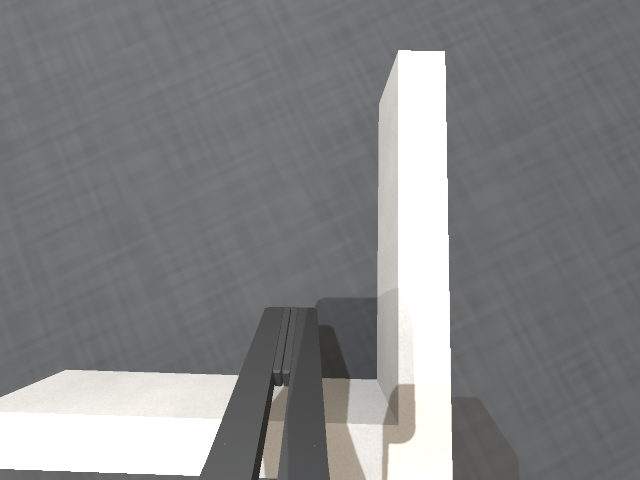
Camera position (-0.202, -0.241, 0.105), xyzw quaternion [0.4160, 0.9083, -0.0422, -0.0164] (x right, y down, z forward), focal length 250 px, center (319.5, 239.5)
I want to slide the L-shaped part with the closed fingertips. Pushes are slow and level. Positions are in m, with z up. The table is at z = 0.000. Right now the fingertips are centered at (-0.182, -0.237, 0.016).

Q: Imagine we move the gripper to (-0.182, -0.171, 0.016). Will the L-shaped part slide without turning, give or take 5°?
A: Yes.
